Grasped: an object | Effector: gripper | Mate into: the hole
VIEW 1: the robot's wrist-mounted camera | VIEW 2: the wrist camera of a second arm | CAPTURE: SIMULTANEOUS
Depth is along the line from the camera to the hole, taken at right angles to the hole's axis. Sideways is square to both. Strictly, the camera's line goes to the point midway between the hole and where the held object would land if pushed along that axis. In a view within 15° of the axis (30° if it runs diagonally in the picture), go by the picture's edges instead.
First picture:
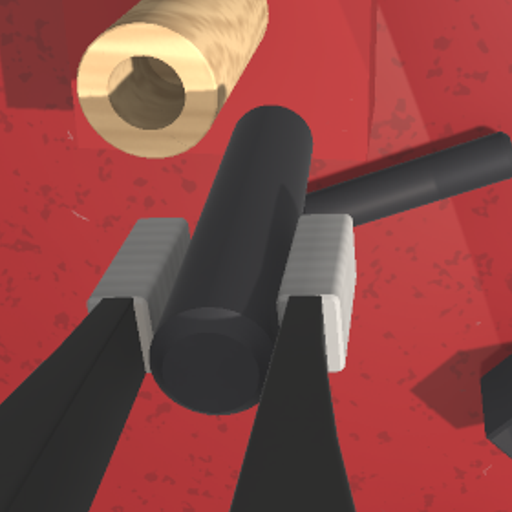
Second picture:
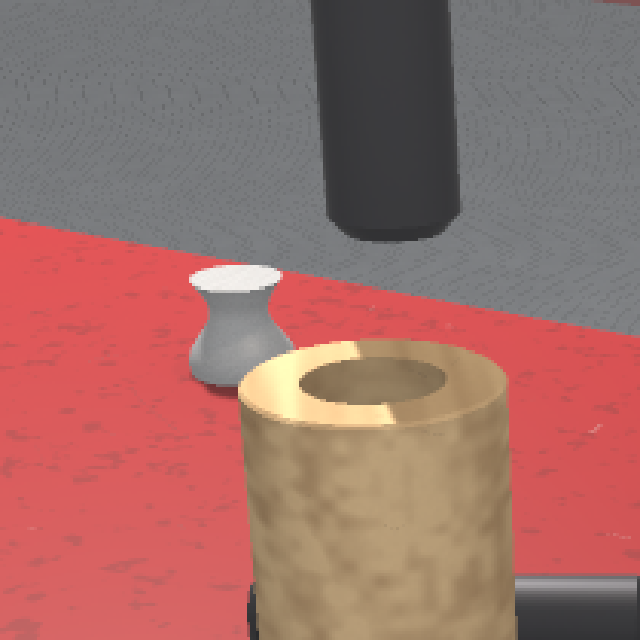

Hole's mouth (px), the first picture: [146, 93]
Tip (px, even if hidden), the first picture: [273, 139]
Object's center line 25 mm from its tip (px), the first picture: [257, 197]
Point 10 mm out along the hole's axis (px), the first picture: [130, 111]
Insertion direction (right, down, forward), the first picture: [0.08, -0.38, 0.92]
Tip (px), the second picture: [395, 230]
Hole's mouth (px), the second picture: [373, 380]
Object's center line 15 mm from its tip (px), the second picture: [386, 95]
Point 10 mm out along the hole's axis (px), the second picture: [367, 288]
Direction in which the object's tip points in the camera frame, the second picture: [0.01, 0.91, 0.42]
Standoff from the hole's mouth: 8 mm
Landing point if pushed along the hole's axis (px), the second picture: [399, 303]
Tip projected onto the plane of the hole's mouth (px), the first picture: [280, 122]
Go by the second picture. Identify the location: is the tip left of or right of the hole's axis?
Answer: Right
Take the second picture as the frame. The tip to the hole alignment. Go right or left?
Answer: Left
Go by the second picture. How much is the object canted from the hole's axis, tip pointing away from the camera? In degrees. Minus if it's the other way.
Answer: -2.9
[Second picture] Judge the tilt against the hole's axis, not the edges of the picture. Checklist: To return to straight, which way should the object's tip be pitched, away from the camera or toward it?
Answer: The tip should be pitched 2.9° away from the camera.
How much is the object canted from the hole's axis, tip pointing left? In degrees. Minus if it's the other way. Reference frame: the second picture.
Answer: -0.6
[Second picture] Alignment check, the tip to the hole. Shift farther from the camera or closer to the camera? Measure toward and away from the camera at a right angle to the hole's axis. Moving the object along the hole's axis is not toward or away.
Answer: Closer
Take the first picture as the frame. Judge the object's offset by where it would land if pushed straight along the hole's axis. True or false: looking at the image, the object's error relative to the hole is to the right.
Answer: True
